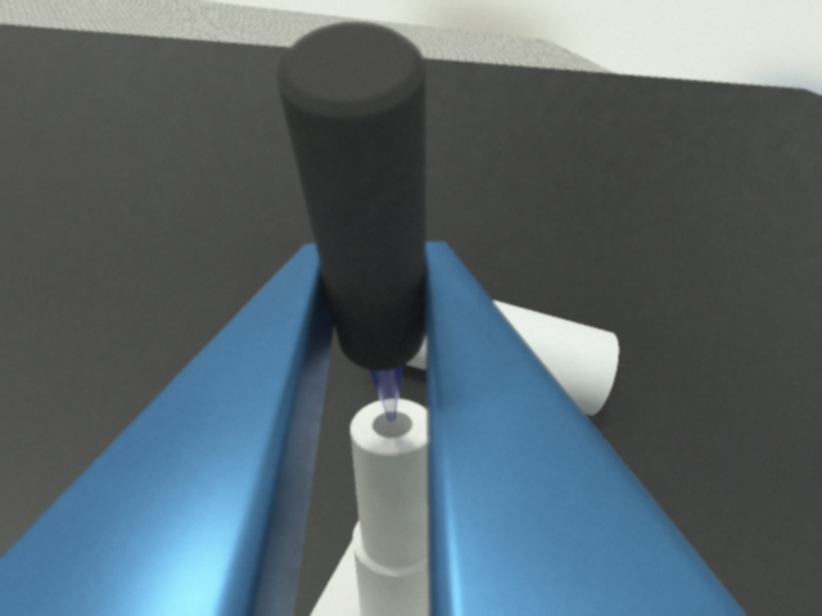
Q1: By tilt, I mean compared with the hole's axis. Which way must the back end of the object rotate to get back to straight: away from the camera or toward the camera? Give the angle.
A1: Away from the camera, 26°
